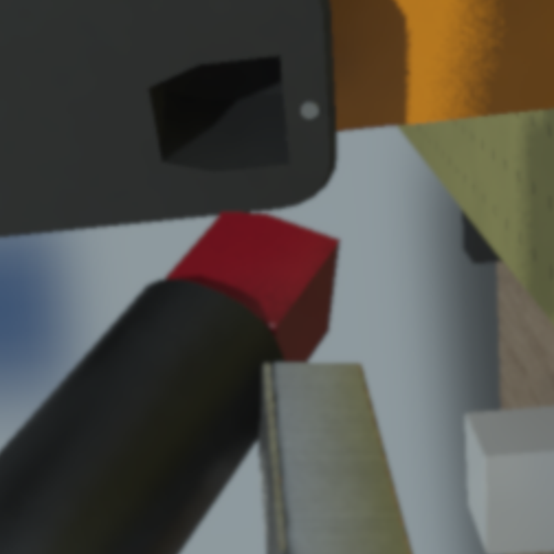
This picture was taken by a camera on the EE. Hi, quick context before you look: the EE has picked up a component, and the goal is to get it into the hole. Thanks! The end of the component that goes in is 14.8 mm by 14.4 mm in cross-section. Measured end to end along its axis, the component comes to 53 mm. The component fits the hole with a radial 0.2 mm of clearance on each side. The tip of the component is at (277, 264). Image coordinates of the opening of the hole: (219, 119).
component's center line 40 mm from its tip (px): (86, 509)
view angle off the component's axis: 47 deg
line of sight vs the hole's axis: 33 deg
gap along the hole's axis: 10.7 mm
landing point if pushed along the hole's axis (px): (273, 207)
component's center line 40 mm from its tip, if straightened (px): (299, 552)
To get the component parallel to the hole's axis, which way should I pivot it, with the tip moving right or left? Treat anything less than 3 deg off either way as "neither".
left
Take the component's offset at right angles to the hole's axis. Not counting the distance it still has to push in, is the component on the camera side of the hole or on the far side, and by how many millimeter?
On the far side, 13.4 mm.
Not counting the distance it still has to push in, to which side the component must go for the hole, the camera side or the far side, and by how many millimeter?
To the camera side, 13.4 mm.
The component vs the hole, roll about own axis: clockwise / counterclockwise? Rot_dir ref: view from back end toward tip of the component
clockwise
